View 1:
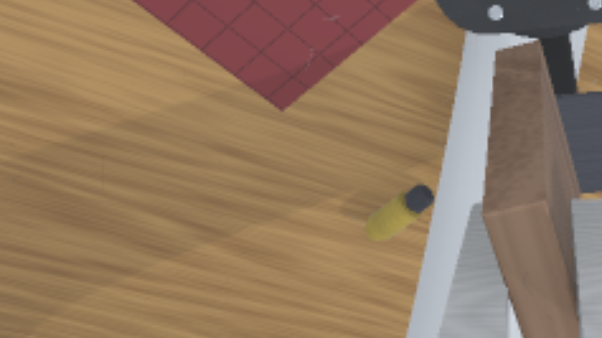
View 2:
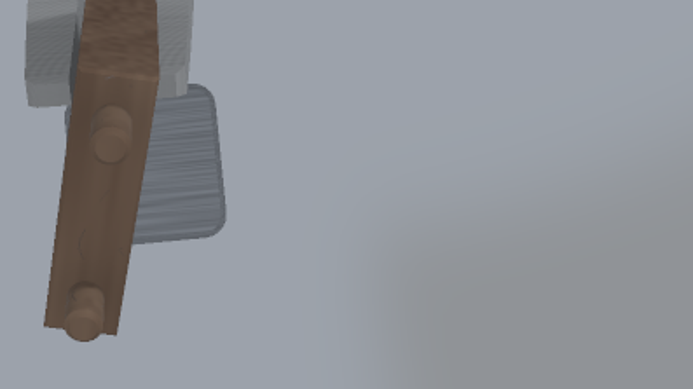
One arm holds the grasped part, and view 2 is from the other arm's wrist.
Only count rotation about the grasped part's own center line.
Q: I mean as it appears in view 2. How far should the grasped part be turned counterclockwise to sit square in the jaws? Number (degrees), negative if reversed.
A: 13
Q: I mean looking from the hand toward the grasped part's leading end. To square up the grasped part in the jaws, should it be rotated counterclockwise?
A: No
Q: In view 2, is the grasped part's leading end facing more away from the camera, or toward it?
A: Toward
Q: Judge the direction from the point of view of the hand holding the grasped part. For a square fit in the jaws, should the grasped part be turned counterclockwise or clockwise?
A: Clockwise
